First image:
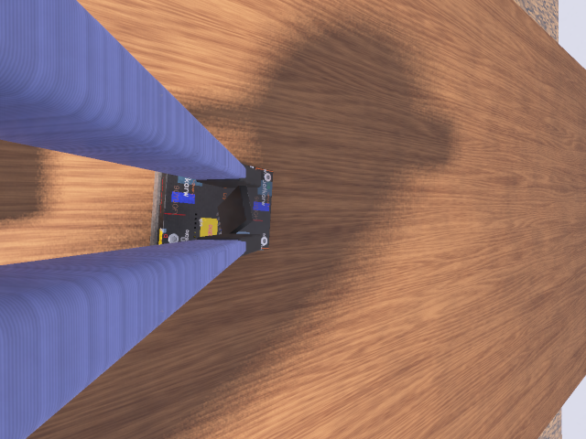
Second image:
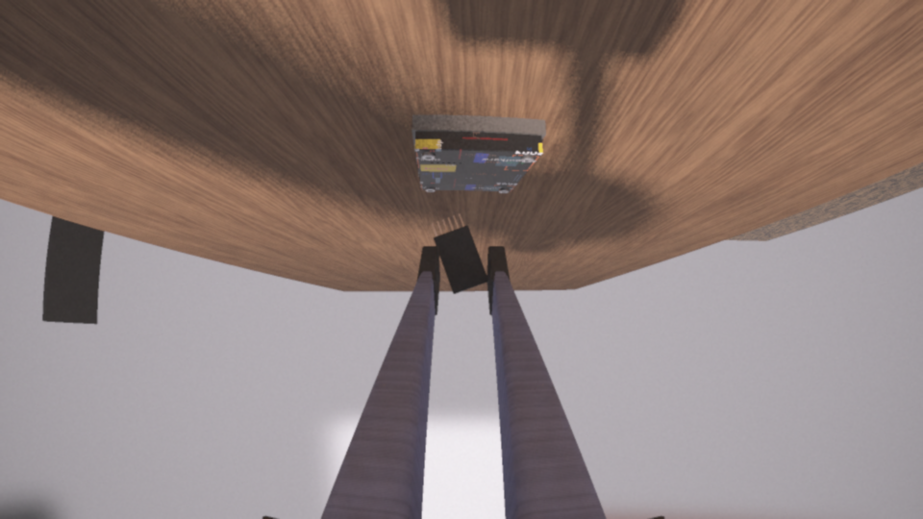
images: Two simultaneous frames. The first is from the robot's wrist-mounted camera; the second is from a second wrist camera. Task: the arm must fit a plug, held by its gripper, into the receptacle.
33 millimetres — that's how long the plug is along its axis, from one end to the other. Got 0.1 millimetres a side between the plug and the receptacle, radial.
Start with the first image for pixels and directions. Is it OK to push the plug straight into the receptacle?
No. Tilt the plug's back end 20° toward the bottom of the picture and 7° to the far side, pivoting on its tip. Turn it 4° clockwise, as seen from its back end. Shift the plug 1 mm to the near side. Then slide it straight in.
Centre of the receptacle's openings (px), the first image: (195, 225)
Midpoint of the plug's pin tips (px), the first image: (218, 226)
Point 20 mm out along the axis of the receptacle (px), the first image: (211, 226)
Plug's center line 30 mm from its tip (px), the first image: (243, 204)
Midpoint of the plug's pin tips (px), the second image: (445, 218)
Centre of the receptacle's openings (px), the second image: (446, 162)
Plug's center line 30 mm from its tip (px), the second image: (469, 281)
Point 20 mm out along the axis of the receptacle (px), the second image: (445, 205)
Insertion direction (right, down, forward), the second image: [0.00, -1.00, 0.05]
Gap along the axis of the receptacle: 26 mm
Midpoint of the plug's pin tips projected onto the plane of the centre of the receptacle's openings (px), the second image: (446, 163)
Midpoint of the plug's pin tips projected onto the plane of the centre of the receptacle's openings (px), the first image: (197, 225)
